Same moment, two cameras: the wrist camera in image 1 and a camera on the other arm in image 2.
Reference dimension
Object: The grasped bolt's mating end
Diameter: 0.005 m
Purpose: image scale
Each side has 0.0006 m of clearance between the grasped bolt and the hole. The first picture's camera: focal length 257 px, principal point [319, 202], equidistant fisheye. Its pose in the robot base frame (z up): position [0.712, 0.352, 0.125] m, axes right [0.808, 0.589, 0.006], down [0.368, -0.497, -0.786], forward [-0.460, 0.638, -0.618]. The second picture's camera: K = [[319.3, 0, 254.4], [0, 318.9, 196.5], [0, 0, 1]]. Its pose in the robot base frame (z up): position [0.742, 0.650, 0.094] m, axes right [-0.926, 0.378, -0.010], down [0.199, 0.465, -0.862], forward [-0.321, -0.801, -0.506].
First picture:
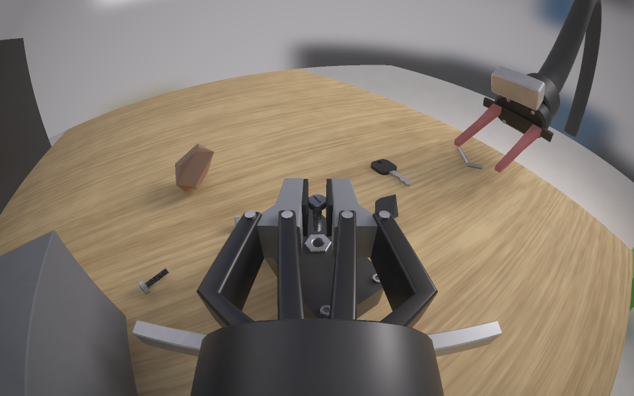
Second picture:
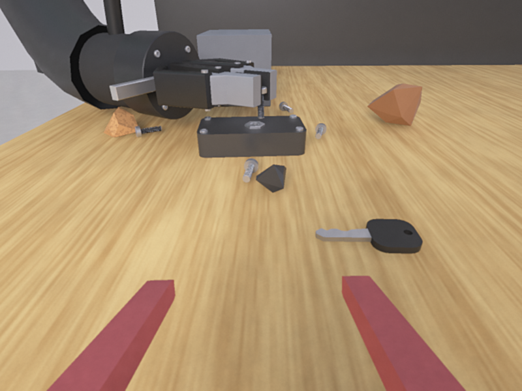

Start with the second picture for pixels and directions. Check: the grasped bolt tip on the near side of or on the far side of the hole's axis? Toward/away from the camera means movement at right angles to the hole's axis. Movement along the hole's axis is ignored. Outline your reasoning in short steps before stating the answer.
The second picture: tip at [261, 117], hole at [254, 123]
The first picture: tip at [317, 228], hole at [317, 242]
Let g be the gap along the axis, d the offset away from the second picture's camera, and s the offset to the right in the second picture
s ≈ 4.7 mm
In the second picture it looks 4.3 mm out along the axis: 0.95 g + 0.3 d = 4.3
In the first picture it looks -0.3 mm across the axis (right is positive): -0.85 d - 0.52 s = -0.3
Solving: g = 5.3 mm, d = -2.5 mm
Answer: near side
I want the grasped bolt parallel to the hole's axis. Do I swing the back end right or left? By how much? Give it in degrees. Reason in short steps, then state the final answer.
Tip at [261, 117]
10 mm back along its center line: [260, 103]
If it were straight, that would be at [261, 103]
The difference has a component of 0.5 px left
At about 1.38 px/mm, that's 0.5 / 1.38 = 0.4 mm
Its back end leans asin(0.4 / 10) = 2° that way, so its tip points right
Answer: right, 2°
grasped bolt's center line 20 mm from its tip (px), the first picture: [317, 201]
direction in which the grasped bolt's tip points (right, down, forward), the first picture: [0.00, 0.76, 0.65]
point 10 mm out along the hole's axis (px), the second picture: [254, 110]
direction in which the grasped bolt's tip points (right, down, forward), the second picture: [0.05, 0.87, 0.48]
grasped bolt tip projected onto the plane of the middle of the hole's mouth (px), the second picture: [261, 124]
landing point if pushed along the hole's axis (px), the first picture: [317, 235]
